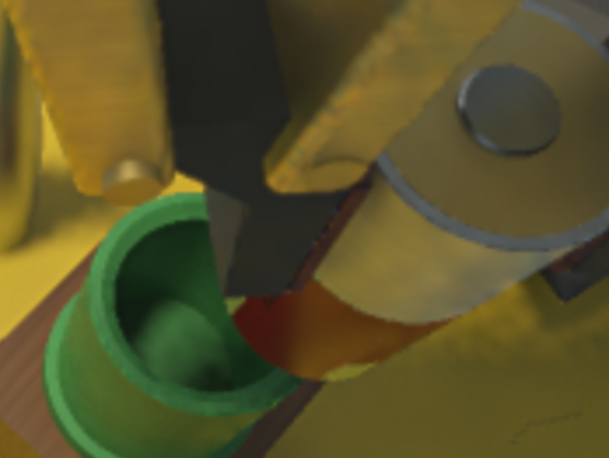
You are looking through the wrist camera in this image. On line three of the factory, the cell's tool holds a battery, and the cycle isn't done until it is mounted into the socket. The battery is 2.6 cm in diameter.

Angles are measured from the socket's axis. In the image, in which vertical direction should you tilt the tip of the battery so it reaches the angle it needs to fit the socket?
Down

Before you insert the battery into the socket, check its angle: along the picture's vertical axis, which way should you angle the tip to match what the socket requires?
Down

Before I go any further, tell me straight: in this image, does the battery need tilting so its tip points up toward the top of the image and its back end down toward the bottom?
No

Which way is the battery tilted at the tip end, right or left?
Right

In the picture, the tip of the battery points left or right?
right

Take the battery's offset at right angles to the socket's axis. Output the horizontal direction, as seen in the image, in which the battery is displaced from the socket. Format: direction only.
right

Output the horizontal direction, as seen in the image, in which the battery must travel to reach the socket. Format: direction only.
left

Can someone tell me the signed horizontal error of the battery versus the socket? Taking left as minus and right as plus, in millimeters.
+14.0 mm
